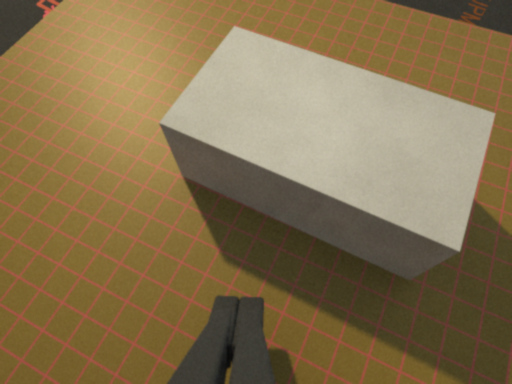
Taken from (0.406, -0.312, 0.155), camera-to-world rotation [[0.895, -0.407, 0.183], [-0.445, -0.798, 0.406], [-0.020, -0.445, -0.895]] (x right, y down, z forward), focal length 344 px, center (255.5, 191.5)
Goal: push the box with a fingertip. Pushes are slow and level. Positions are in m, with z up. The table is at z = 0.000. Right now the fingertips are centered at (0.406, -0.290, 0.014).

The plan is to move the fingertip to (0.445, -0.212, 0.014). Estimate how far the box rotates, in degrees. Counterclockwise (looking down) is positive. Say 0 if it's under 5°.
-32

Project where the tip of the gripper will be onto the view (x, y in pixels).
(243, 126)

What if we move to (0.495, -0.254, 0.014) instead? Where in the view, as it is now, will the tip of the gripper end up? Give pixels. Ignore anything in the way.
(374, 152)
